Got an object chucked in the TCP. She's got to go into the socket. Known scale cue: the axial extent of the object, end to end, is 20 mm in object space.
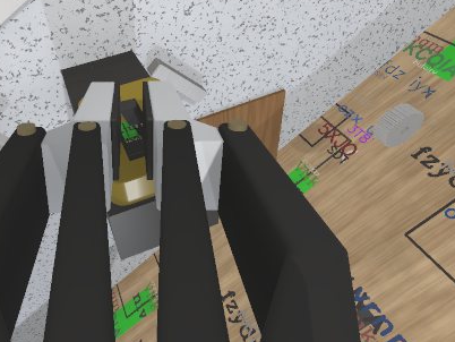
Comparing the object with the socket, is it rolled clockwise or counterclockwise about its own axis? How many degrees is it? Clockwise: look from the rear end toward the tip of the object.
Can't tell exactly from this view: somewhere between 42° clockwise and 6° counterclockwise. A closer look or another angle would help.

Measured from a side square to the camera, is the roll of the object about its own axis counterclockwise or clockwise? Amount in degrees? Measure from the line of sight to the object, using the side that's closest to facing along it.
Hard to tell from this view: probably between 56° clockwise and 8° clockwise. I'd look again from closer, or from another side.

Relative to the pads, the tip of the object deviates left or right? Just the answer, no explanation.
right

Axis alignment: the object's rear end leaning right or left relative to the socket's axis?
left

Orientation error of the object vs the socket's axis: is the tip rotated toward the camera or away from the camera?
away

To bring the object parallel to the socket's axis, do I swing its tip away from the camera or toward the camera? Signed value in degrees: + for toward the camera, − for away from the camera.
24

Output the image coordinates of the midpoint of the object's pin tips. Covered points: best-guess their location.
(140, 126)

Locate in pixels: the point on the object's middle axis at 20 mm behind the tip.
(127, 104)

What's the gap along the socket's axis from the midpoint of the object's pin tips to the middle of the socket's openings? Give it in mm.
1 mm

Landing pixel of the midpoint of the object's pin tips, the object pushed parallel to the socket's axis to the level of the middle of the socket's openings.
(140, 127)

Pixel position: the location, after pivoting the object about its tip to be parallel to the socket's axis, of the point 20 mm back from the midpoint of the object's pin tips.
(134, 85)
